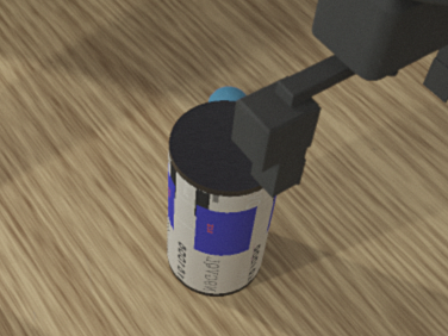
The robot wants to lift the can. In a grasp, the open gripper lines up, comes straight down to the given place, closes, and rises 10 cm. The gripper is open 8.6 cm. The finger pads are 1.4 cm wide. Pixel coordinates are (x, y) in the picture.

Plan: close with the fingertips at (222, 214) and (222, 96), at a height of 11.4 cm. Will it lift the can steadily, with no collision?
Yes.
